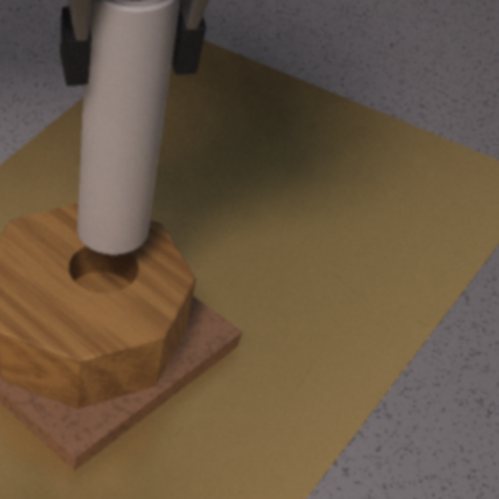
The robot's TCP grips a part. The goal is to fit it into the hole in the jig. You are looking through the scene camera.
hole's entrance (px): [103, 267]
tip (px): [112, 229]
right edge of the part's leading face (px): [148, 231]
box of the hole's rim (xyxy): [68, 243, 138, 293]
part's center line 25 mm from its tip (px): [116, 185]
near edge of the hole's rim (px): [101, 293]
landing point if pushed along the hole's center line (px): [110, 253]
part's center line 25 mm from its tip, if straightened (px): [116, 185]
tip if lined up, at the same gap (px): [105, 243]

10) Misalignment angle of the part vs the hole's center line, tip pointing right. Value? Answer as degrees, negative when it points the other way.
0

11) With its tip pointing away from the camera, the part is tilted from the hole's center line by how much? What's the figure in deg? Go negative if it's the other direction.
0

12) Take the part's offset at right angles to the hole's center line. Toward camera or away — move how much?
10.2 mm toward the camera.

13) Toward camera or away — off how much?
10.2 mm away from the camera.
